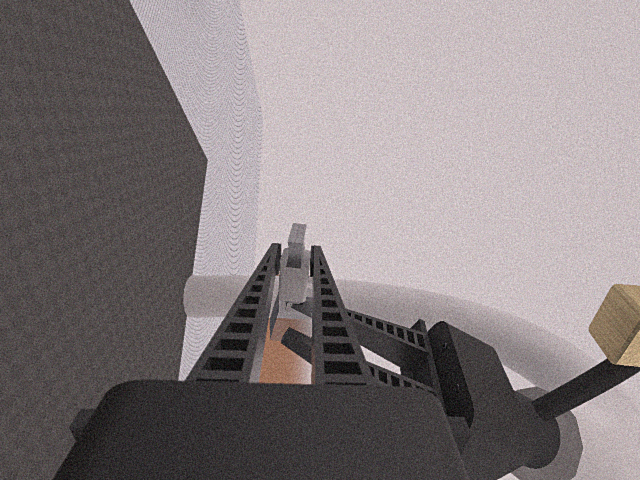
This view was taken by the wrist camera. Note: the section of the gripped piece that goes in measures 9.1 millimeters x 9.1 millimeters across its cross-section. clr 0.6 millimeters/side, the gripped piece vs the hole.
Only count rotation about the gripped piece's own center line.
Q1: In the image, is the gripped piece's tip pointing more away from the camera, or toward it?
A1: Away

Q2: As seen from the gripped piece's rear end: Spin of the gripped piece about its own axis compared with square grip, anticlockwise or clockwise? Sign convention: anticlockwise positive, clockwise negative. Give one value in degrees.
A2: -4
